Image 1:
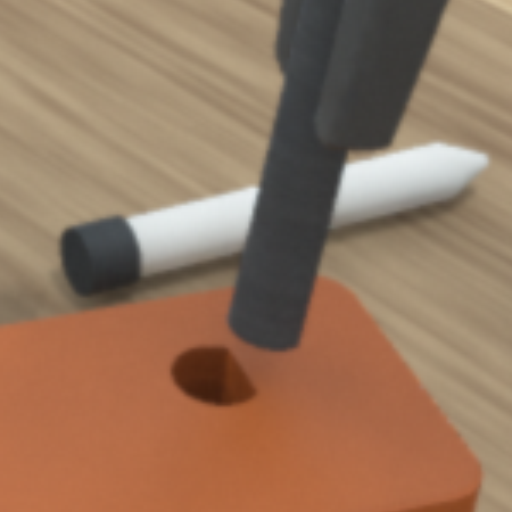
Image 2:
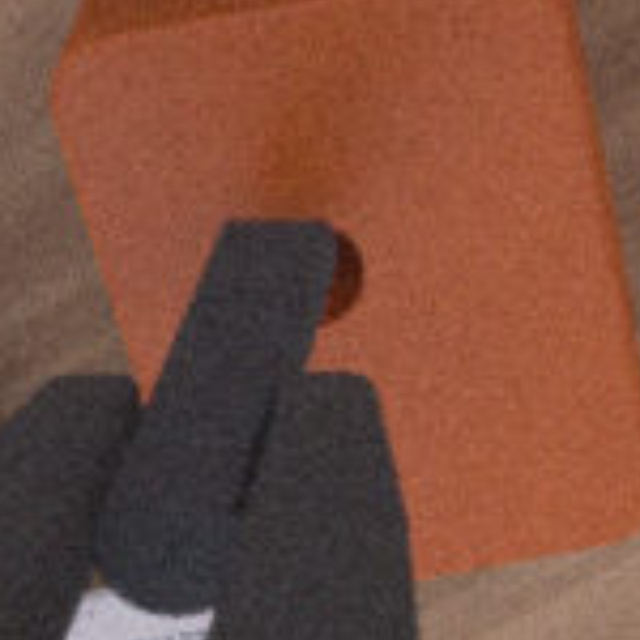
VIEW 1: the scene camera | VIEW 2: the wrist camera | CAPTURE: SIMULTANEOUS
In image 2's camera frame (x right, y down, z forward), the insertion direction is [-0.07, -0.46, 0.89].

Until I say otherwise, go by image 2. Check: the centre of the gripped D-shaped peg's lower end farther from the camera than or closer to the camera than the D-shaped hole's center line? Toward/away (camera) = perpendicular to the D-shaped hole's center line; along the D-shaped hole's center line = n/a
closer
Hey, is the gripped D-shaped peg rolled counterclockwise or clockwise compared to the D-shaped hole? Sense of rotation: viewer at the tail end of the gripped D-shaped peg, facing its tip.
clockwise
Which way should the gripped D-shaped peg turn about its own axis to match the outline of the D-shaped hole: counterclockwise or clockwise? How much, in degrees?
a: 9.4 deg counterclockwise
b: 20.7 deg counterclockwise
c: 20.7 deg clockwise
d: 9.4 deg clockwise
a
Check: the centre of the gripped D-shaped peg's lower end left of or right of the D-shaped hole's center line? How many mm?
left, 1.8 mm
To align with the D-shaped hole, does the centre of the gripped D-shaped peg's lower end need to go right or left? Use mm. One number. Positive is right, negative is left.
1.8
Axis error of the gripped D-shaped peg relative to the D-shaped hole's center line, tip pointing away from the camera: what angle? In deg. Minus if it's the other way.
5.4
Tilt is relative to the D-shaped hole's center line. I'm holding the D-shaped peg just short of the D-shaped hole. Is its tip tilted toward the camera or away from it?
Away from the camera.
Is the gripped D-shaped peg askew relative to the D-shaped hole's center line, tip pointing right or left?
right
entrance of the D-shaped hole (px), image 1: (217, 375)
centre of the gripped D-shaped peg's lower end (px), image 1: (266, 328)
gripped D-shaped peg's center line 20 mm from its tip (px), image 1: (306, 167)
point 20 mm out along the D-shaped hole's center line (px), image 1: (238, 224)
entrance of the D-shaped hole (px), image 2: (299, 274)
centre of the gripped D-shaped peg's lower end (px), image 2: (277, 250)
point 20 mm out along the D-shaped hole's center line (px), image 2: (280, 422)
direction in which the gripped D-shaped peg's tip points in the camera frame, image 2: [-0.01, -0.36, 0.93]
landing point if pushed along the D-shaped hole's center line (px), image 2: (282, 215)
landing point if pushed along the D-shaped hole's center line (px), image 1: (260, 367)
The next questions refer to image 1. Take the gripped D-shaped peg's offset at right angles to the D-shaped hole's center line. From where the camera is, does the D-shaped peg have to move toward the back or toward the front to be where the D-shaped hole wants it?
front
